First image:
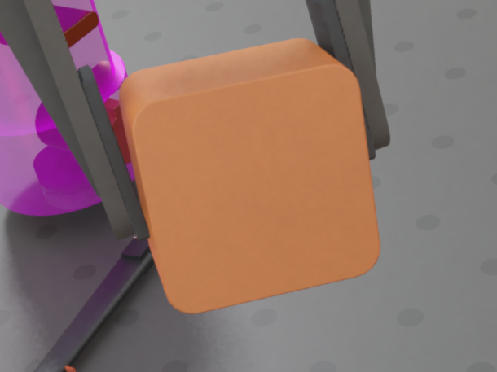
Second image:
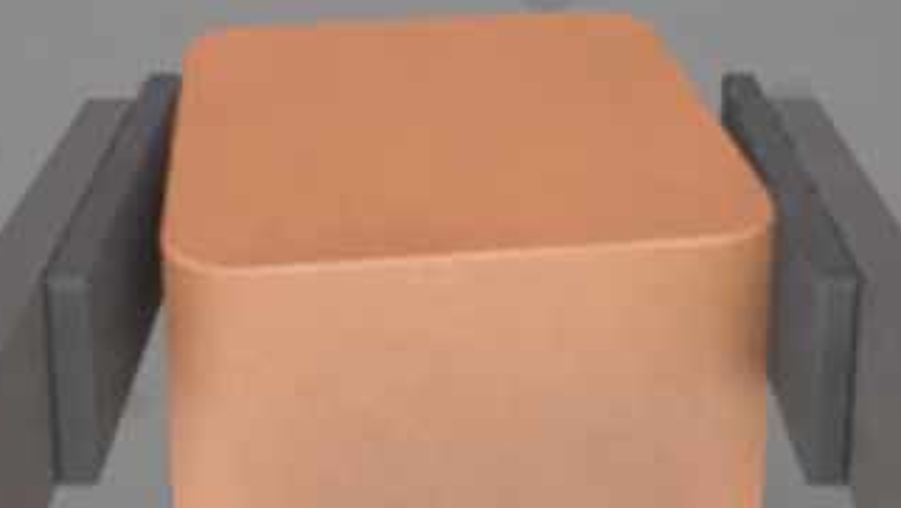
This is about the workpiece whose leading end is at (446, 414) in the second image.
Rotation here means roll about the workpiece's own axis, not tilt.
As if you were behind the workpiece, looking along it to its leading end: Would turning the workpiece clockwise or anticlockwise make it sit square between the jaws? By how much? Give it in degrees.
Clockwise, 7°
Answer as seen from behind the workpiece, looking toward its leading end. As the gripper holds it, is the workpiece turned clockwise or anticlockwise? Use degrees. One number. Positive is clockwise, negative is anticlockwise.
-7
